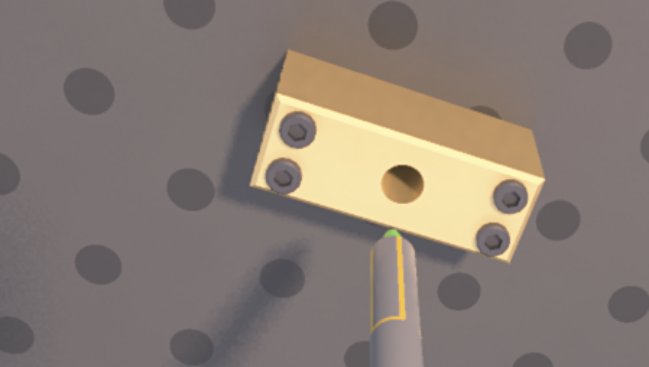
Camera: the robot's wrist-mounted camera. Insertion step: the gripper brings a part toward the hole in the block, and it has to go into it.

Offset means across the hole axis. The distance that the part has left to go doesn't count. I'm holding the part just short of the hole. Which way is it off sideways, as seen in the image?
Left.
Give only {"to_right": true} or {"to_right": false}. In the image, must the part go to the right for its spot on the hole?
{"to_right": true}
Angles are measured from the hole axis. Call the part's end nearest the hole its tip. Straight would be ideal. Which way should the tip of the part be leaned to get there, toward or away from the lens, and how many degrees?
Toward the lens, 2.5°
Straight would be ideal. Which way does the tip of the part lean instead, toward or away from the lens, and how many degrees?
Away from the lens, 2.5°
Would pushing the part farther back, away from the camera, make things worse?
No
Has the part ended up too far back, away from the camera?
No
